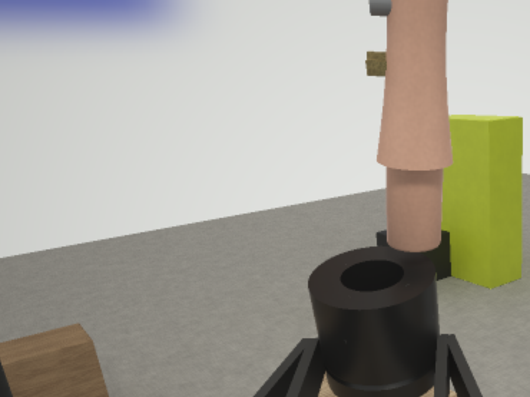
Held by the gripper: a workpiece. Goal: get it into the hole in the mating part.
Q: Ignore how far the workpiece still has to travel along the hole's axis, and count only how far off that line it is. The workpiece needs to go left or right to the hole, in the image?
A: Left
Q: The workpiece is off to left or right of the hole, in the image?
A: Right
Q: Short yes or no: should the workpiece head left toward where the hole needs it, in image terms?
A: Yes
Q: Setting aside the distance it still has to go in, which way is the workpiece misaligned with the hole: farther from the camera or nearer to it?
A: Farther
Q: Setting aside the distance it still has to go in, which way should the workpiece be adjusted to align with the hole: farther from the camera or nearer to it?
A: Nearer
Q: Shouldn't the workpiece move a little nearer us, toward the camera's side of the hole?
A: Yes
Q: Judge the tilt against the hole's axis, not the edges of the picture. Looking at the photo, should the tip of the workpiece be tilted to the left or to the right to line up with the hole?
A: To the right.
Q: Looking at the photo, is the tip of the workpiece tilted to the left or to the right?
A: To the left.
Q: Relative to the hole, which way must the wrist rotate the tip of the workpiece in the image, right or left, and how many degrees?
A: Right, 6 degrees
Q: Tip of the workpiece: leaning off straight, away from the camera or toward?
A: Toward
